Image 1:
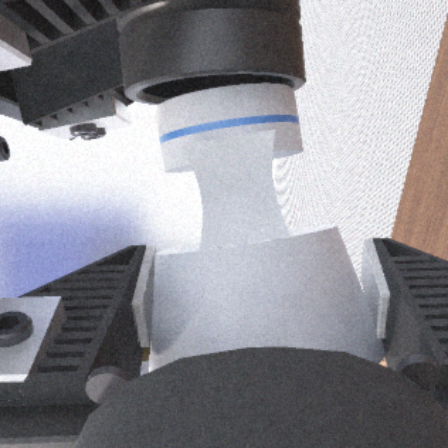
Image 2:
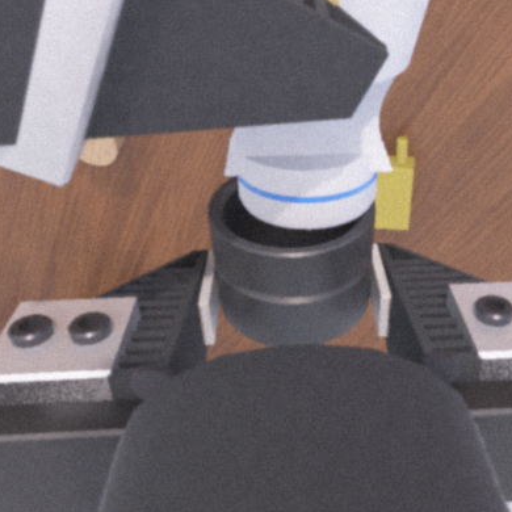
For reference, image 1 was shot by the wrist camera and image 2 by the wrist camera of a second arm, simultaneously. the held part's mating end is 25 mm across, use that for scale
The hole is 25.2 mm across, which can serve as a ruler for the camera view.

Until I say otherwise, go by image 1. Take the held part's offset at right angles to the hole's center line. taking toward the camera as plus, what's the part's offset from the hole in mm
-3 mm
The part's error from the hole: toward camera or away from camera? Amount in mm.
Away from camera, 3 mm.
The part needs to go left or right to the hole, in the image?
Left
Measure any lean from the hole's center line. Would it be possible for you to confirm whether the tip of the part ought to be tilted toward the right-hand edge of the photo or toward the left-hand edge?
It ought to be tilted toward the right-hand edge.
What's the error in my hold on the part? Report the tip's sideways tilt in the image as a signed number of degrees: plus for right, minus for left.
-4°
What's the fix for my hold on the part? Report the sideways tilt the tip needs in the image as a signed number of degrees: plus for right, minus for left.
4°
